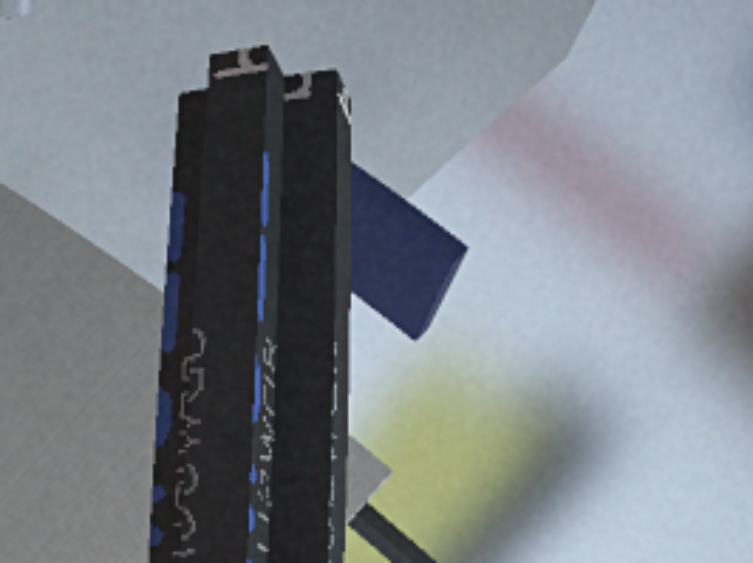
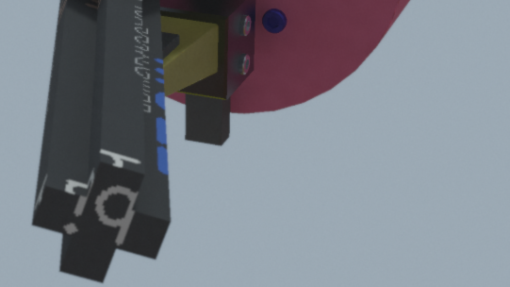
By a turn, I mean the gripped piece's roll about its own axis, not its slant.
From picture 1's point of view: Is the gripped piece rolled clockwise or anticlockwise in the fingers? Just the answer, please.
anticlockwise
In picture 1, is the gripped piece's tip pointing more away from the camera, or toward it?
away
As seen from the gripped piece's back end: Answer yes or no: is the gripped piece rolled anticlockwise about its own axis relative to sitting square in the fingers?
yes
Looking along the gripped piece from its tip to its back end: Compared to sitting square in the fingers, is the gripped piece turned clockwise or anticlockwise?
clockwise
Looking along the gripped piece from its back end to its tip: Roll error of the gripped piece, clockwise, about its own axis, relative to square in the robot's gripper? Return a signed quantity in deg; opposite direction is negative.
-19
